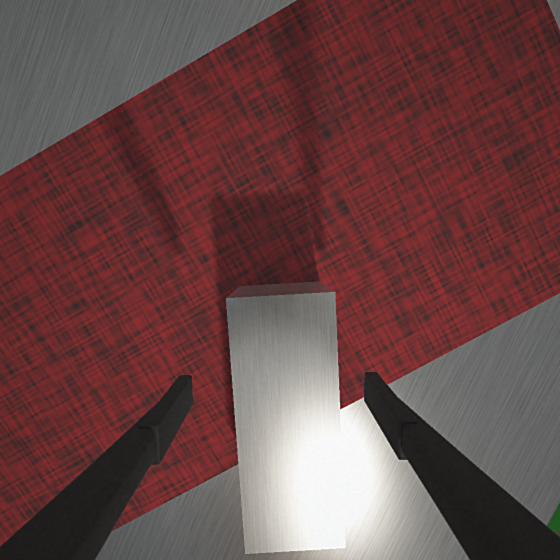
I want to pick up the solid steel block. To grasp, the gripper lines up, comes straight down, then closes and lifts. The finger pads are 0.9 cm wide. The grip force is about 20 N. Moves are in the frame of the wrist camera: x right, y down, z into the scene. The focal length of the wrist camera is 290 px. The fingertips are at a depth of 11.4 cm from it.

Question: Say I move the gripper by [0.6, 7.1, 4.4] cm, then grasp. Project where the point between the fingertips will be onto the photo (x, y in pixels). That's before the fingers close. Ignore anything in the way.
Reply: [290, 487]

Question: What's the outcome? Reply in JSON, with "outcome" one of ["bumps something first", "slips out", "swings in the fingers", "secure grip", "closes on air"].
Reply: {"outcome": "swings in the fingers"}

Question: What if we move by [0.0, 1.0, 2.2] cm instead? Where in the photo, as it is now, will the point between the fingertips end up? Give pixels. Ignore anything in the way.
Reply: [278, 393]

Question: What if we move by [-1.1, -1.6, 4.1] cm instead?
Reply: [258, 329]

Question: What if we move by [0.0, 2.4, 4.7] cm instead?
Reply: [279, 400]
